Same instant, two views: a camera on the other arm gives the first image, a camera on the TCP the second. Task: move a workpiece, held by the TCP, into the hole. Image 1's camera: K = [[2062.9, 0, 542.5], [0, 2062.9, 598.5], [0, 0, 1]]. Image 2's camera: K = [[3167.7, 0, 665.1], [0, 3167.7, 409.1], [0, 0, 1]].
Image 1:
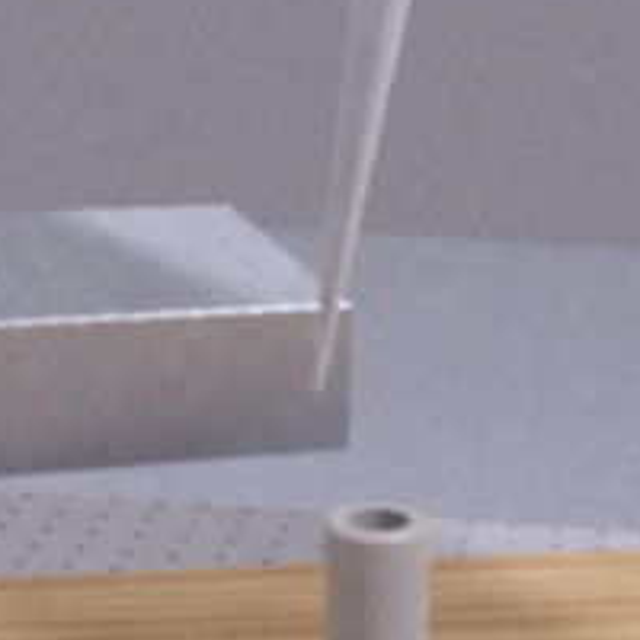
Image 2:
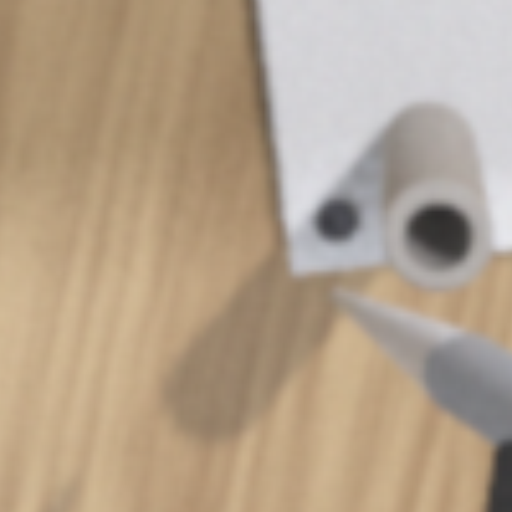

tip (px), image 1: [314, 389]
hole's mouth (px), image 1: [378, 519]
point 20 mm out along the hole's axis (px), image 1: [381, 324]
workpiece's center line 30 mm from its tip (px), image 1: [363, 103]
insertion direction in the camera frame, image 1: [-0.05, 0.92, 0.38]
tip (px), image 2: [336, 295]
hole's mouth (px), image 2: [438, 236]
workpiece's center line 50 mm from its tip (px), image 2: [461, 372]
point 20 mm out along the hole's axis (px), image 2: [442, 278]
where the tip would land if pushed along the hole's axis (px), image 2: [338, 272]
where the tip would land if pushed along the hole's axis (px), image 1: [313, 493]
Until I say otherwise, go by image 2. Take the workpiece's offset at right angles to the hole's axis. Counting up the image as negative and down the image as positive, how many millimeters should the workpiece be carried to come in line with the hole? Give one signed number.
-3.2 mm
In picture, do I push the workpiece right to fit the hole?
Yes
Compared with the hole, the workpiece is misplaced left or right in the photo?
Left
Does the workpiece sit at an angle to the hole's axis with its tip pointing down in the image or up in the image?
down
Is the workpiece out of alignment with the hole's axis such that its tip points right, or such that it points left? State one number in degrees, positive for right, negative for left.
-11
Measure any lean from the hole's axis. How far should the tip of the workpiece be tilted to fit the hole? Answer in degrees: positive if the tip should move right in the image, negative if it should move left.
+11°
